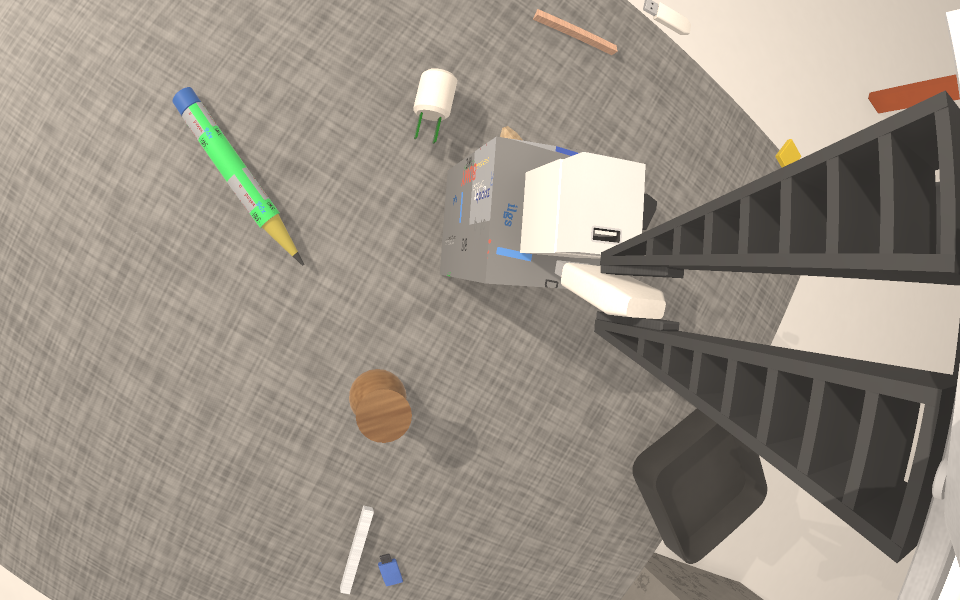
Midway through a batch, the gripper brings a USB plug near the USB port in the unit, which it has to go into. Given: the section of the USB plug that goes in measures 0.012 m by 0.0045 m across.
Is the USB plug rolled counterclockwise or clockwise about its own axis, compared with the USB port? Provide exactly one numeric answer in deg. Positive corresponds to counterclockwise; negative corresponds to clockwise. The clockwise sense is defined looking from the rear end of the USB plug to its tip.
-1.0
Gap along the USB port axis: 19 mm
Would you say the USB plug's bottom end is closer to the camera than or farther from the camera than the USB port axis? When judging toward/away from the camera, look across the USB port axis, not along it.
Closer
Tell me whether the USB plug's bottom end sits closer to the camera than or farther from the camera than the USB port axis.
Closer
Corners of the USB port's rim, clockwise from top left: (593, 227), (620, 231), (619, 243), (592, 239)
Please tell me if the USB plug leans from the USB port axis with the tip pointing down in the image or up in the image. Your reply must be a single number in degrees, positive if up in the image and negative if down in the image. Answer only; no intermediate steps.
10.1
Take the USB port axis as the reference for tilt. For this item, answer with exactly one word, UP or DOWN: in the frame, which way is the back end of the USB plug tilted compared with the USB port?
DOWN
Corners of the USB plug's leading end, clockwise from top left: (556, 260), (588, 263), (586, 276), (554, 273)
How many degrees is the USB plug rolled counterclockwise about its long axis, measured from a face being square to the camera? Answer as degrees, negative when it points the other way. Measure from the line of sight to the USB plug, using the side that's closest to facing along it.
19.7
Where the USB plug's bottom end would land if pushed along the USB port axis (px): (549, 266)
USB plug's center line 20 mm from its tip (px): (597, 282)
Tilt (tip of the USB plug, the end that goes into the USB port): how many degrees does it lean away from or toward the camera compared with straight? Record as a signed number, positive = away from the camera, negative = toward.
2.7°
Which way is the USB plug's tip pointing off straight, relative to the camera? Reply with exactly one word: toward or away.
away
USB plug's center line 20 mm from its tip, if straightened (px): (601, 270)
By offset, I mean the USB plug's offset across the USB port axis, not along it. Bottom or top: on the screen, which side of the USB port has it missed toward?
bottom
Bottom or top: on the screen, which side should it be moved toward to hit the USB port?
top
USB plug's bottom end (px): (571, 268)
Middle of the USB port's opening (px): (606, 235)
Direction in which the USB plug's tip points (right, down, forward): [-0.23, -0.26, 0.94]
